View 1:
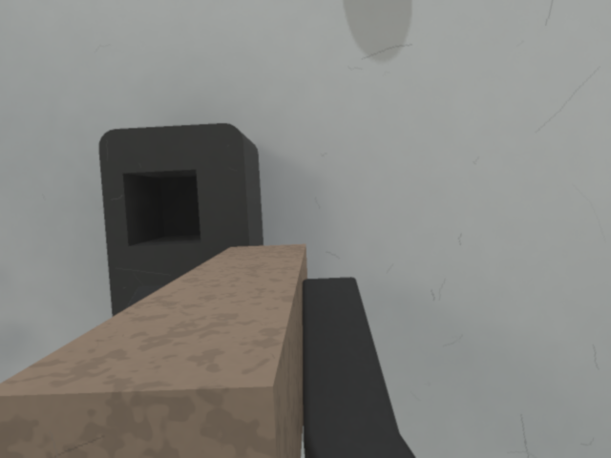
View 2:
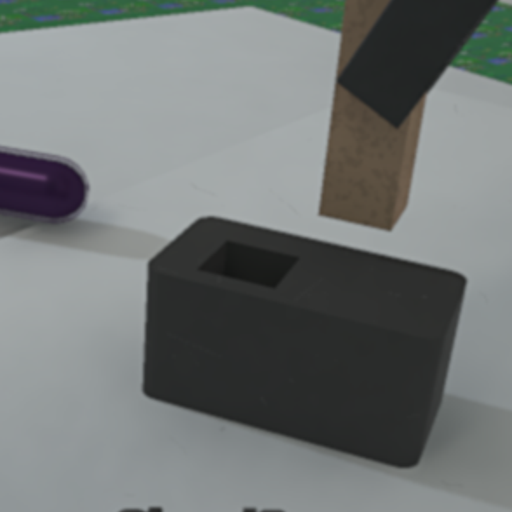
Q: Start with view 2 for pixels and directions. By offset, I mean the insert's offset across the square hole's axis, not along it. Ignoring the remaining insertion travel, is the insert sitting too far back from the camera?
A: Yes.
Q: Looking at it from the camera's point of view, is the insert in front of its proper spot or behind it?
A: behind
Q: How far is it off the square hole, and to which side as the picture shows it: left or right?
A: 25.4 mm to the right
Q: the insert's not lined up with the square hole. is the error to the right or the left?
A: to the right
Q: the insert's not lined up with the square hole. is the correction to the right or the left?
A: to the left
